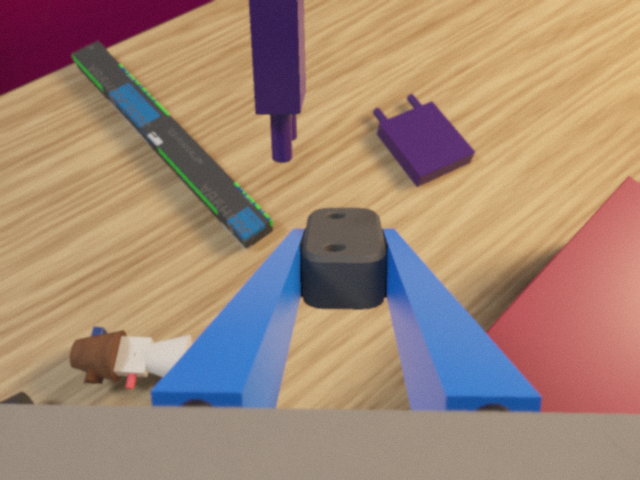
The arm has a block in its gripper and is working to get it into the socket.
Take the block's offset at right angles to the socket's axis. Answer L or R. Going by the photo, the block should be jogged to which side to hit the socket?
R
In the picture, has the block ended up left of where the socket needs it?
Yes
